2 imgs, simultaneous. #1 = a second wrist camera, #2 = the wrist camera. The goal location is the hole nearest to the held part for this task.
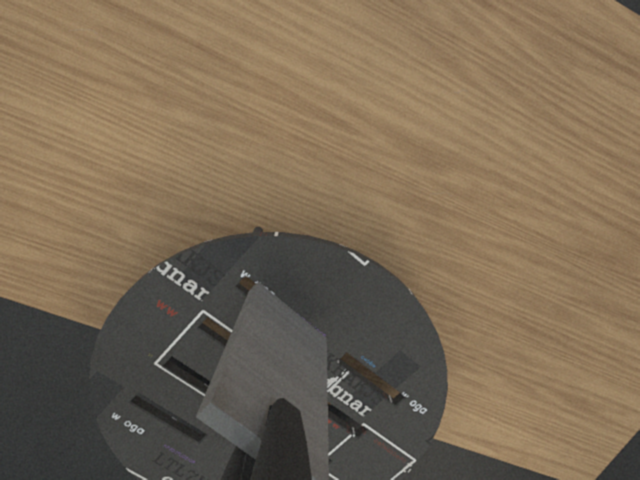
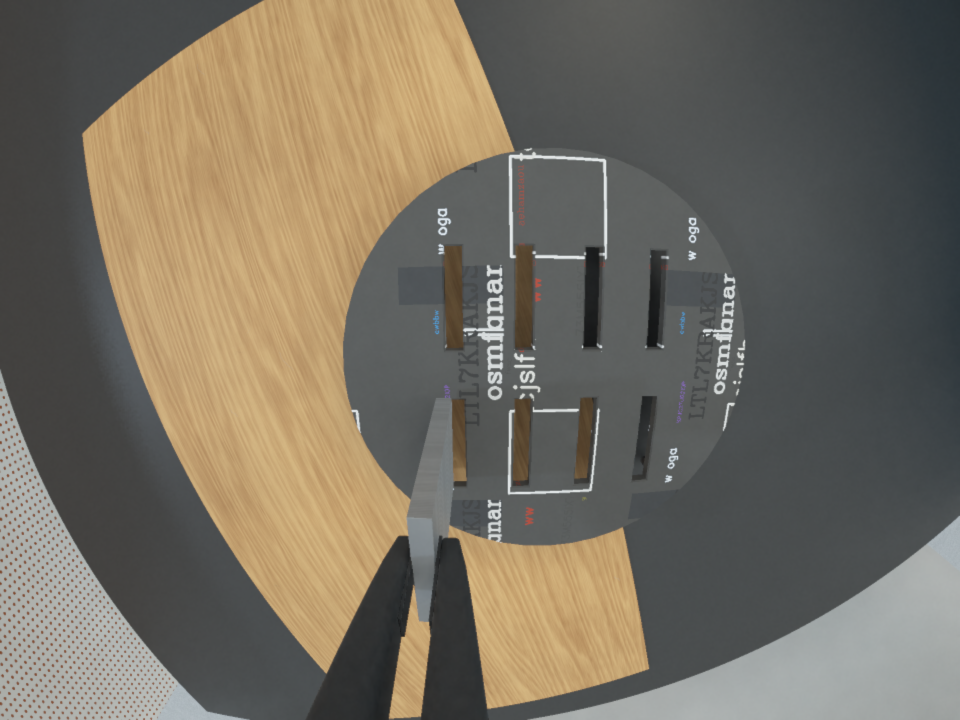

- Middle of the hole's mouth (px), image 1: (276, 308)
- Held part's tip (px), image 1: (288, 314)
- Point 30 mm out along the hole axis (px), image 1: (271, 345)
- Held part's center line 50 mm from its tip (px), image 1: (276, 386)
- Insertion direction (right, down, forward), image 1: [-0.05, -0.34, 0.94]
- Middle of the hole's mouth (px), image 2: (456, 445)
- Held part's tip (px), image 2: (445, 443)
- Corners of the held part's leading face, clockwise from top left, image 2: (436, 397), (451, 398), (453, 484), (439, 483)
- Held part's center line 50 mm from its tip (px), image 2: (433, 515)
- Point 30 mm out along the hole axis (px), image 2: (452, 478)
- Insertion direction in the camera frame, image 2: [0.01, -0.24, 0.97]
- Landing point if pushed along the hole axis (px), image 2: (446, 436)
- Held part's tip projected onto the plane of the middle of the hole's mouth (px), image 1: (289, 307)

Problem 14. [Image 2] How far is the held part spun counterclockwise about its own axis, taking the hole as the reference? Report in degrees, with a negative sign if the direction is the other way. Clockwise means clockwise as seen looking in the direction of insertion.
-1

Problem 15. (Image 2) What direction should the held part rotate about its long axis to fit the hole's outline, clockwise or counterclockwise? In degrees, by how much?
Counterclockwise, 1°

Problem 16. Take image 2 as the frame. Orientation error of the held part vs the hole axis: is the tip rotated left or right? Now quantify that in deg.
Left, 1°

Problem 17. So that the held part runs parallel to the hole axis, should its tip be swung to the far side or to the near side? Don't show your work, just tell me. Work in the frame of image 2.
Far side

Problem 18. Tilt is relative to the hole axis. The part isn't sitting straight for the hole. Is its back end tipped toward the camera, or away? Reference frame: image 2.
Away

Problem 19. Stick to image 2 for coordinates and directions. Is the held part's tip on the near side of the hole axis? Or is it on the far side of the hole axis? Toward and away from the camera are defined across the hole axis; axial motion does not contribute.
Near side

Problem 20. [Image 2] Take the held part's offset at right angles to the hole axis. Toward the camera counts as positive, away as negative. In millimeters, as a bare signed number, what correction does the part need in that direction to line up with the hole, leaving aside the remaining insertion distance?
-3.4

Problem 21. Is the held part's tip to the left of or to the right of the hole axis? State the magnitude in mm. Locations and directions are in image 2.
Left, 5.2 mm

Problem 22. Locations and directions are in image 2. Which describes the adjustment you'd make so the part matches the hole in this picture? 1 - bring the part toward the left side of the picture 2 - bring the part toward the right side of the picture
2

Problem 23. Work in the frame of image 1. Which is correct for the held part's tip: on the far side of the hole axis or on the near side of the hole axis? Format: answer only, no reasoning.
Near side

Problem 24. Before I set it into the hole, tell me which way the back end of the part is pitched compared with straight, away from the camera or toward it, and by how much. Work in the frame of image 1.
Toward the camera by 2°
